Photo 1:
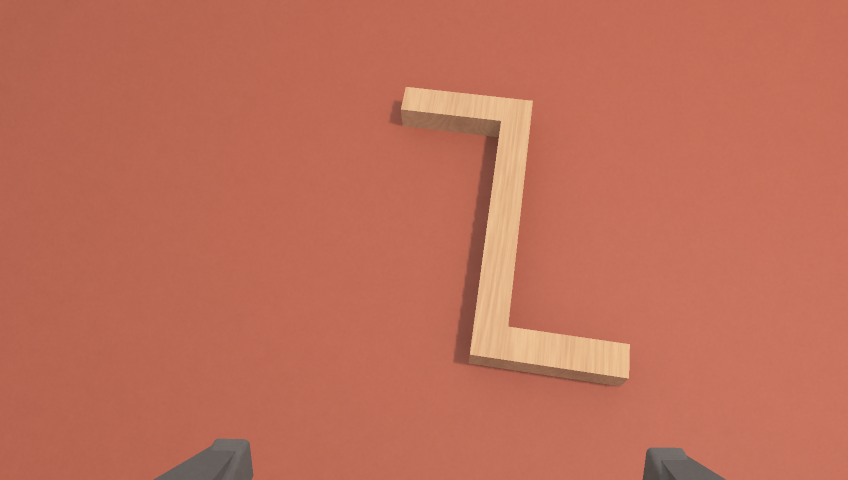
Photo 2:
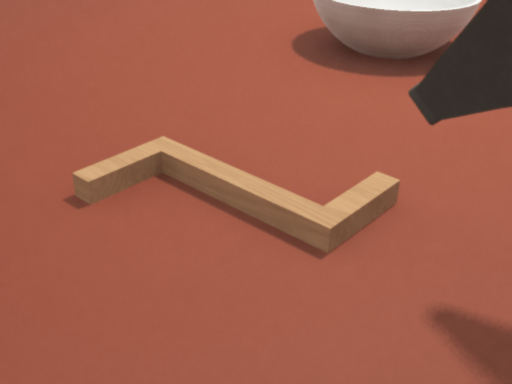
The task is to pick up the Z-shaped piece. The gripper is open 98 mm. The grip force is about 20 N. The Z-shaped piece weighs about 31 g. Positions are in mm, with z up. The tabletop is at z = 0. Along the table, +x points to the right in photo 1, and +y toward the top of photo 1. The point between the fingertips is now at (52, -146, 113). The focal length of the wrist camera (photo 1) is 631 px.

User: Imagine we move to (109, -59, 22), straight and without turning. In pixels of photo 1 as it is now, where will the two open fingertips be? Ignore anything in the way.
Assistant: (460, 273) and (686, 275)

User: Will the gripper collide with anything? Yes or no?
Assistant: No

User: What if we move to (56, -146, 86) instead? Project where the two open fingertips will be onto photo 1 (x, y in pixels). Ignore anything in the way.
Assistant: (291, 469) and (632, 476)

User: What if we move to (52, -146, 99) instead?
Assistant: (265, 464) and (629, 472)

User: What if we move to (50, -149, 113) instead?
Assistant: (246, 469) and (640, 478)

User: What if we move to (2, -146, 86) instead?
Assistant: (108, 469) and (442, 477)

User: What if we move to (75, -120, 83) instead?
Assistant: (363, 381) and (681, 386)
